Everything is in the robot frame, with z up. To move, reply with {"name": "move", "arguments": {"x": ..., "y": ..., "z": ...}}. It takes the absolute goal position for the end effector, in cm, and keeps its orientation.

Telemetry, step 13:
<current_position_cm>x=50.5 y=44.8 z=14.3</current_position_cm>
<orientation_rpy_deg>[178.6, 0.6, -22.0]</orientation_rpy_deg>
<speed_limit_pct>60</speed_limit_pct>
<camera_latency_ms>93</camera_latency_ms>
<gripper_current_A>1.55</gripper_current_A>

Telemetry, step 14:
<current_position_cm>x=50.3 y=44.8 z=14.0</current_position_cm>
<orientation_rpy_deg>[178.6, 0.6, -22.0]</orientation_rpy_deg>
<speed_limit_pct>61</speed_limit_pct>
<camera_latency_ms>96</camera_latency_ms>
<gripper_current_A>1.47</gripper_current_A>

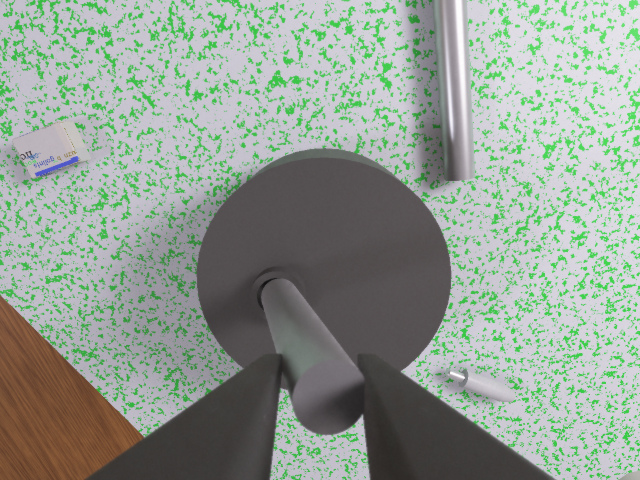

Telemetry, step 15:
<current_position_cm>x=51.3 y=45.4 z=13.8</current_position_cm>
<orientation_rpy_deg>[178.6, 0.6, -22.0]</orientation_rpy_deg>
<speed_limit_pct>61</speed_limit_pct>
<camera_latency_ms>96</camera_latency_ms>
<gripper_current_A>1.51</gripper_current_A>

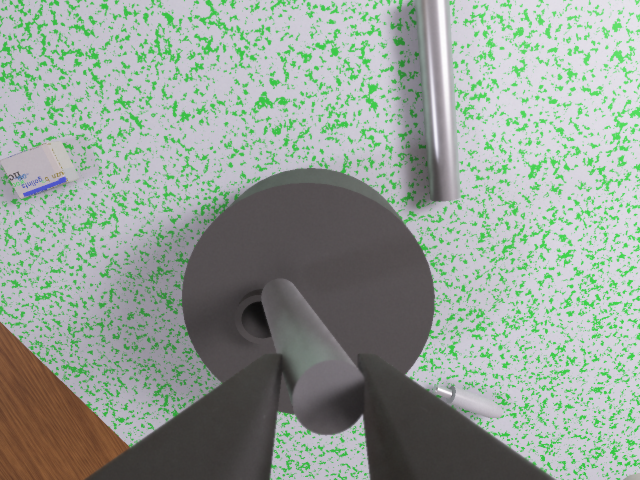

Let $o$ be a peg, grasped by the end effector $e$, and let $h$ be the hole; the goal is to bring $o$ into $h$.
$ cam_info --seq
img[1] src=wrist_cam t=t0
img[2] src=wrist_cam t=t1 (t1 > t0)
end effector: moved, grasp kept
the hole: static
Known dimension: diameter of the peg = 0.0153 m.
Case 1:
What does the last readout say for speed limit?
61%
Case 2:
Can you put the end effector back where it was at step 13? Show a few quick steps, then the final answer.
Now at x=51.3 y=45.4 z=13.8
Move by x=-0.8 y=-0.6 z=0.5
x: 51.3 - 0.8 = 50.5
y: 45.4 - 0.6 = 44.8
z: 13.8 + 0.5 = 14.3
=> {"name": "move", "arguments": {"x": 50.5, "y": 44.8, "z": 14.3}}
